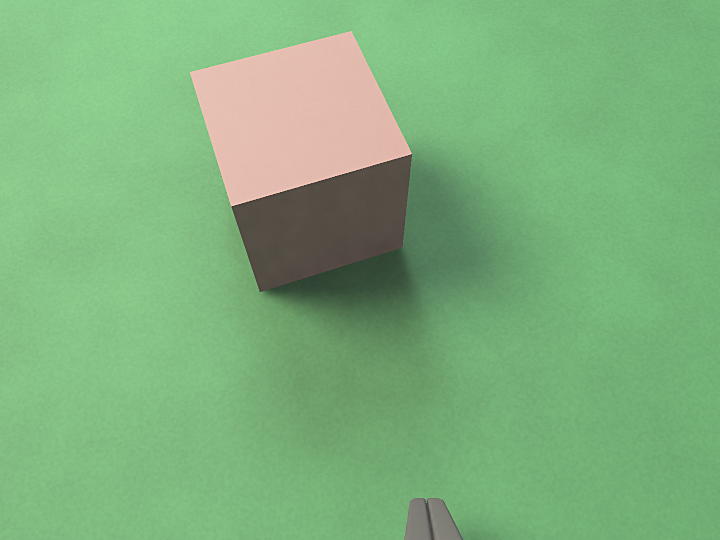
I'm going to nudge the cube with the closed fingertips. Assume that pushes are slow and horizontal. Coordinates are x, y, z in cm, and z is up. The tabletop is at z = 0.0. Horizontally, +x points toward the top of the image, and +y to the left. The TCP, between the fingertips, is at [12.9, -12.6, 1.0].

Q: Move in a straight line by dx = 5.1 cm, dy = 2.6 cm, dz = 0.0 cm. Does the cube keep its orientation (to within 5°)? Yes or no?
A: No
